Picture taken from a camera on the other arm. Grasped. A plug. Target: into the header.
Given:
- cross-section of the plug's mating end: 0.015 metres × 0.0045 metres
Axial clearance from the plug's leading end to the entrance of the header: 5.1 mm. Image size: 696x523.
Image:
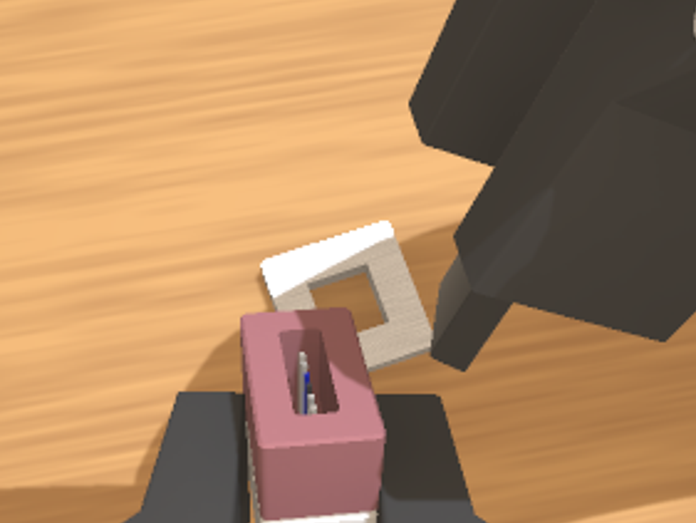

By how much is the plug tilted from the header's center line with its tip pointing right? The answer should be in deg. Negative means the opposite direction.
-22
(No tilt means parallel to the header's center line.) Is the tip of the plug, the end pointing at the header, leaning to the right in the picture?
No
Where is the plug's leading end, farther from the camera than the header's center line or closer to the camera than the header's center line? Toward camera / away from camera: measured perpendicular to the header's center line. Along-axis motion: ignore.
farther
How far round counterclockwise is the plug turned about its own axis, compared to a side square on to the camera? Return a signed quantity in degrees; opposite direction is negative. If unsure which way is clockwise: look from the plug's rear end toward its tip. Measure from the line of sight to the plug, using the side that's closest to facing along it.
15
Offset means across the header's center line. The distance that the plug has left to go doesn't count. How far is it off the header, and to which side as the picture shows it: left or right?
16.1 mm to the right
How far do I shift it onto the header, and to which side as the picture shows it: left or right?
16.1 mm to the left
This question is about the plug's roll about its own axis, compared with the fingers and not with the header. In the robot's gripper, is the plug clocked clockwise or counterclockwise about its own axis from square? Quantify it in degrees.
clockwise, 18 degrees
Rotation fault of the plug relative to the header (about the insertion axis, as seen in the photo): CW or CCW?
CW
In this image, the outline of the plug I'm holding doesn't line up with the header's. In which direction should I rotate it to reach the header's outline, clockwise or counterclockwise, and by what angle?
Counterclockwise, 18°.
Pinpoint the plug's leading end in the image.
(451, 327)
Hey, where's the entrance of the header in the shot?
(307, 369)
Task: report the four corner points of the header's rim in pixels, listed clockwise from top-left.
(278, 331), (320, 328), (340, 412), (294, 416)
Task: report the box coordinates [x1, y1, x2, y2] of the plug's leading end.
[427, 283, 472, 374]
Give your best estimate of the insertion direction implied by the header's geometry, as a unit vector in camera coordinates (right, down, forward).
[-0.02, 0.72, 0.69]
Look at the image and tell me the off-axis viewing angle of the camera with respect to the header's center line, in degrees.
51 degrees
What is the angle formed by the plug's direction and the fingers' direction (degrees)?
0 degrees
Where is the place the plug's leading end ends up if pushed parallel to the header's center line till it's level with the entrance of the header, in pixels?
(446, 362)
